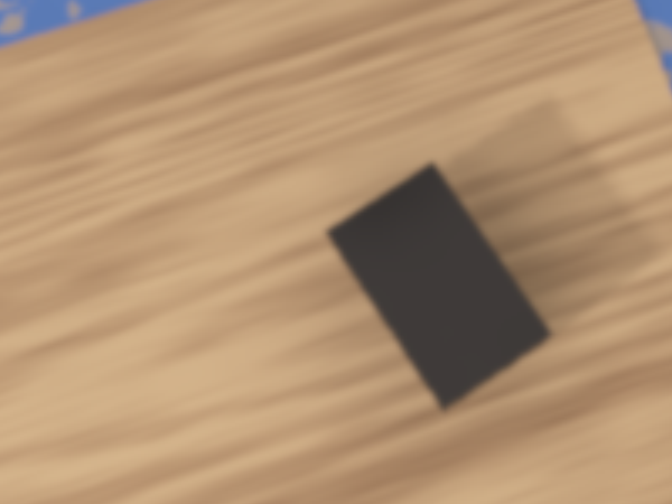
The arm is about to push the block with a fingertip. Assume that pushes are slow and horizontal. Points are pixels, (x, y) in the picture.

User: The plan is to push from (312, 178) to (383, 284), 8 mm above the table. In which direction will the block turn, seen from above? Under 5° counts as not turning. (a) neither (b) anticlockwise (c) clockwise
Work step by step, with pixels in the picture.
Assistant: In the picture, it goes mostly down.
The center of mass is at (438, 289).
The push's line passes left of the center of mass.
Pushing down, left of the center of mass, turns it counterclockwise.
Answer: b
